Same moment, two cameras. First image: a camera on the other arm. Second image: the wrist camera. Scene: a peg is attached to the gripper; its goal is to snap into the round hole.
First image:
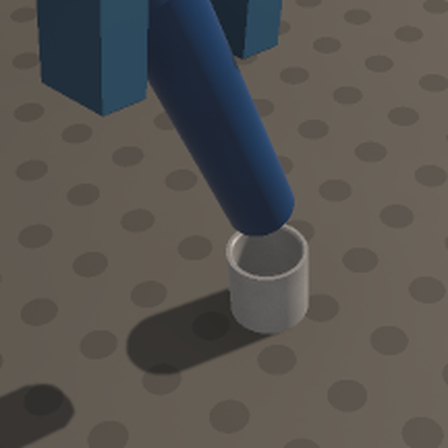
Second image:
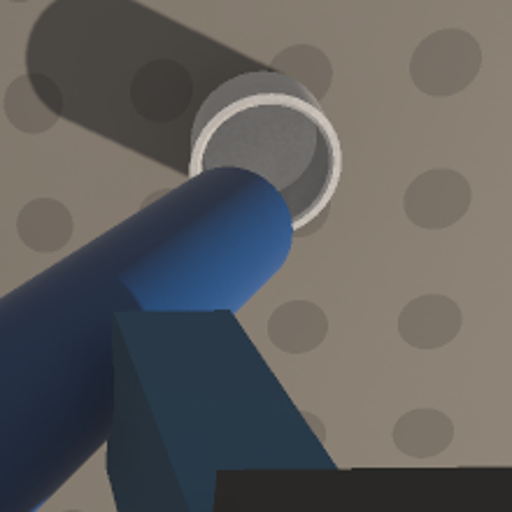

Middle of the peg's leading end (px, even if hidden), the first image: [262, 209]
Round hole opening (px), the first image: [267, 249]
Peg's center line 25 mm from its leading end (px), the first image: [238, 162]
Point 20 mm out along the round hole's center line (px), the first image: [265, 202]
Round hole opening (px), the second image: [264, 167]
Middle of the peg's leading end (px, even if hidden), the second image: [232, 226]
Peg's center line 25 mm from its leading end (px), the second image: [173, 273]
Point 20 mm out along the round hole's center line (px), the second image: [271, 196]
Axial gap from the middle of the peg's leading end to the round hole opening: 23.9 mm
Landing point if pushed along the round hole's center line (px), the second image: [228, 188]
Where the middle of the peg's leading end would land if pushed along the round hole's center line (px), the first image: [264, 266]

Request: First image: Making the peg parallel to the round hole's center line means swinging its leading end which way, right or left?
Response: Left

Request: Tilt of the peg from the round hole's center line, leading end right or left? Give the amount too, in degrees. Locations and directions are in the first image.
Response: 13 degrees right

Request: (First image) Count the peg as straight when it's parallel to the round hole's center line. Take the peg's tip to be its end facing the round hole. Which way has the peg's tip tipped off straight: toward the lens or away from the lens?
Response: Away from the lens, by 16°.

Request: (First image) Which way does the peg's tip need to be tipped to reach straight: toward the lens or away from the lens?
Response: Toward the lens, by 16°.

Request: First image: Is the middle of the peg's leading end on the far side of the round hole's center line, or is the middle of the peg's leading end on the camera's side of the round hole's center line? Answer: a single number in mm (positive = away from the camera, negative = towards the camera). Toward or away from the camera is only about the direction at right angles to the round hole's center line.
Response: -6.9

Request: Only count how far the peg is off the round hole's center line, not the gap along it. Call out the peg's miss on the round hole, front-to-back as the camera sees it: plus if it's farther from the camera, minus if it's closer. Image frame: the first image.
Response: -6.9 mm

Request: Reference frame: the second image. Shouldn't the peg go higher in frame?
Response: Yes

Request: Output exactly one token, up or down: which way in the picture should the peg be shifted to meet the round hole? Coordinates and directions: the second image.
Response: up

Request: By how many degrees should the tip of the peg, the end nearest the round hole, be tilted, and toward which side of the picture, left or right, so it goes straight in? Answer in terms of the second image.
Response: 20° to the left

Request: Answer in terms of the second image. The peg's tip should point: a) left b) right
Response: a
